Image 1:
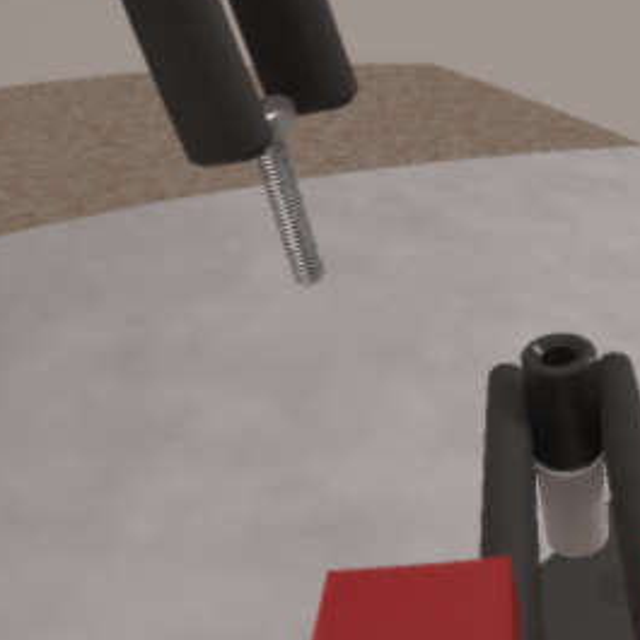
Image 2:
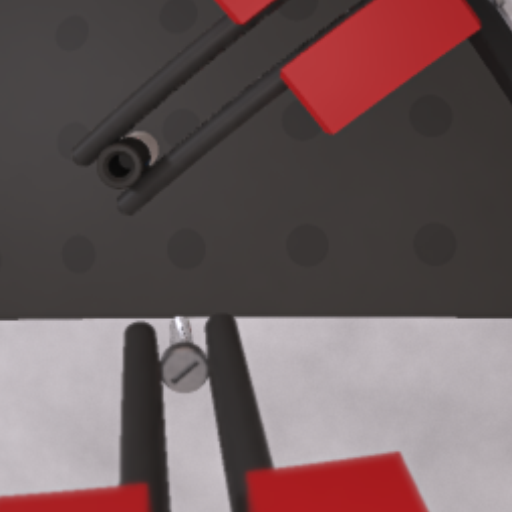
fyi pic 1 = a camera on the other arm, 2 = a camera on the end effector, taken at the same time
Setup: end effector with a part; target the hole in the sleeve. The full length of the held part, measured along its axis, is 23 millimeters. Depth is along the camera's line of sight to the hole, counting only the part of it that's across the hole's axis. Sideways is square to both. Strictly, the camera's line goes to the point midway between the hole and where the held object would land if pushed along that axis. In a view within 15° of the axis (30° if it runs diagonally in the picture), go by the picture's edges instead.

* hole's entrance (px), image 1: (557, 351)
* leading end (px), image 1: (310, 277)
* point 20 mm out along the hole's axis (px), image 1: (542, 189)
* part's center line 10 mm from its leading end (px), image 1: (288, 208)
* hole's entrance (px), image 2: (118, 166)
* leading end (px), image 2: (180, 326)
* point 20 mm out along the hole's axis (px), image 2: (99, 182)
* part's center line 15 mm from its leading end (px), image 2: (182, 353)
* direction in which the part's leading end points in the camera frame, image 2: [-0.13, -0.35, 0.93]
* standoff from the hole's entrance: 8.3 mm
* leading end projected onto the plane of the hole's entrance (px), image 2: (182, 310)
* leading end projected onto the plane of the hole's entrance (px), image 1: (326, 333)
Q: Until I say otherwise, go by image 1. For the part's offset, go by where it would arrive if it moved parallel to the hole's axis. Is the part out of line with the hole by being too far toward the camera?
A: No
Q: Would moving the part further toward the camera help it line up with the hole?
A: Yes
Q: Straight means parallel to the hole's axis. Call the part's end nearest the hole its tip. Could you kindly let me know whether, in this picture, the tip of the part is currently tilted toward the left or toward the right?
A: The tip is tilted toward the right.
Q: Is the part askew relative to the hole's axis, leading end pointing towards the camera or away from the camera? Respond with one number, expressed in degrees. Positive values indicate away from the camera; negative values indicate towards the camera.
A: 6
